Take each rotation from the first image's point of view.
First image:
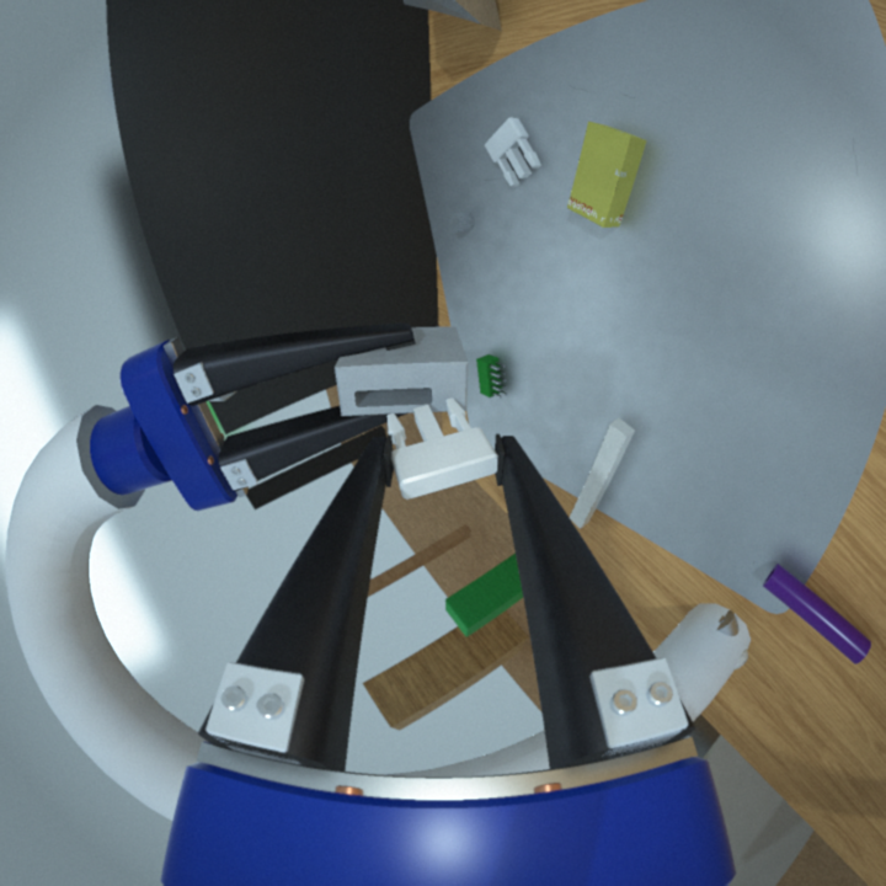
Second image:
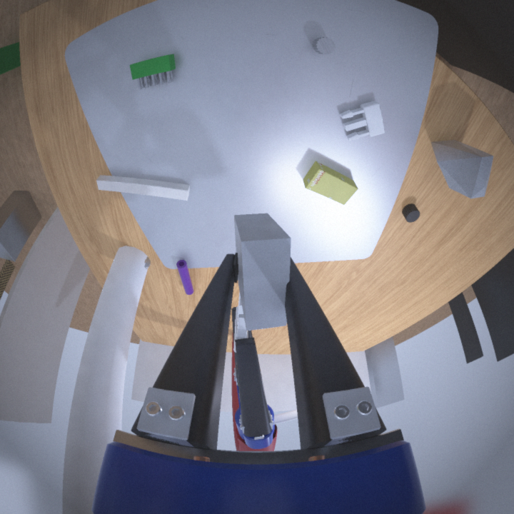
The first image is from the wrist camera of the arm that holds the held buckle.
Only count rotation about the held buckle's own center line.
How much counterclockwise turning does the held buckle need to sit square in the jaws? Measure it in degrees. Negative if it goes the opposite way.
-5.8
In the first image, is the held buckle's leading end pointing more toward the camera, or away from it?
Away
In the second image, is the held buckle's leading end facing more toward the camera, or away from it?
Toward
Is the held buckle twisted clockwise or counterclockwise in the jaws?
Counterclockwise
